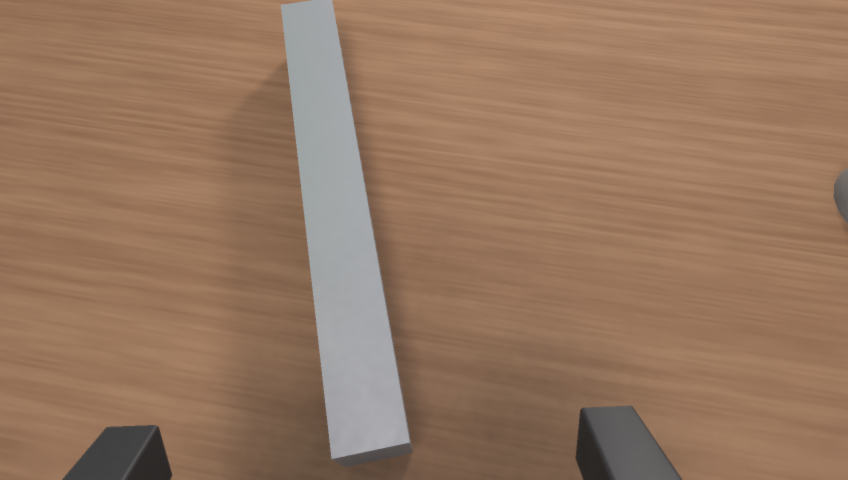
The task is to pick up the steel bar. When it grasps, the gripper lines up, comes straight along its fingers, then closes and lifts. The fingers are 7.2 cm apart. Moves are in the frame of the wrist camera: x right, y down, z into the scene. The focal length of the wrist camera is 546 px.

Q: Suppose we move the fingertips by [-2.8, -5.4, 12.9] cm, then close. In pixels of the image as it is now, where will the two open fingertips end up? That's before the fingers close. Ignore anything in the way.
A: [246, 199] and [422, 192]

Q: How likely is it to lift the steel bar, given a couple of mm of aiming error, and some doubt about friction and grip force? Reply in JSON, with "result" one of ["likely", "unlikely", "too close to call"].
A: {"result": "likely"}
